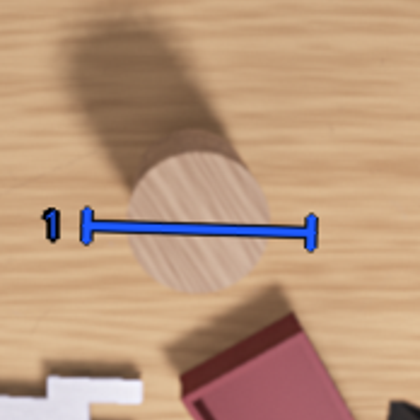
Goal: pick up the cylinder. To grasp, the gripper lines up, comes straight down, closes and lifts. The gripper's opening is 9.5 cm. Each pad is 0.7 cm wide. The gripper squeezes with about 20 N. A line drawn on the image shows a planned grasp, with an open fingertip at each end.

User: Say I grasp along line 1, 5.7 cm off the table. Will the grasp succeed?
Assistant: Yes.
